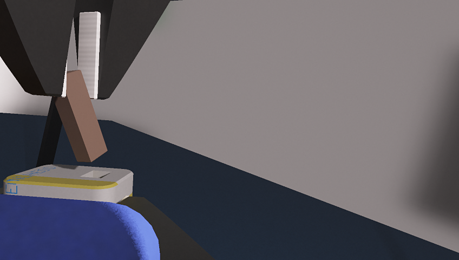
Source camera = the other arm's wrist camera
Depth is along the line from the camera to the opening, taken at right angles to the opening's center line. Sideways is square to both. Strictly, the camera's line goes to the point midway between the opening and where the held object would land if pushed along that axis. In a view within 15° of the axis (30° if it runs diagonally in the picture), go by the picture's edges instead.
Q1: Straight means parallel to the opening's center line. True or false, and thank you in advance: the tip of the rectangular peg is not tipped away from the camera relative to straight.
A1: False
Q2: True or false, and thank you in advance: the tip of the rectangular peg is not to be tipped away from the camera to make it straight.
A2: True
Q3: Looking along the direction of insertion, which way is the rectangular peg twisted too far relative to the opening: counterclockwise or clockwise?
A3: clockwise
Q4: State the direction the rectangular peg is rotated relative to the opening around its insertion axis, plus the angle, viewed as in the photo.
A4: clockwise, 18°
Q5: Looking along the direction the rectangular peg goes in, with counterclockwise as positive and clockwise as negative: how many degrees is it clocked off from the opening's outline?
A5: -18°
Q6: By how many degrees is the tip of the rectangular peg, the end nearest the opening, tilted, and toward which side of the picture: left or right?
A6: 18° to the right
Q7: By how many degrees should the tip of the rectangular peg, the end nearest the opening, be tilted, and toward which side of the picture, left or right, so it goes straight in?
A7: 18° to the left
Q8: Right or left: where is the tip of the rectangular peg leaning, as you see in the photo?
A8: right
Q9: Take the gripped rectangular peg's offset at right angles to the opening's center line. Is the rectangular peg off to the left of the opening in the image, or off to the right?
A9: It's off to the left.
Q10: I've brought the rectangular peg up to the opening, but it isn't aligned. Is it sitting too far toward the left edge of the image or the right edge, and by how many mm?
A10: The left edge, 1.4 mm
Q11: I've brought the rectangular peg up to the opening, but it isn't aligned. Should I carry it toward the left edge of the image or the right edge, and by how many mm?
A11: The right edge, 1.4 mm
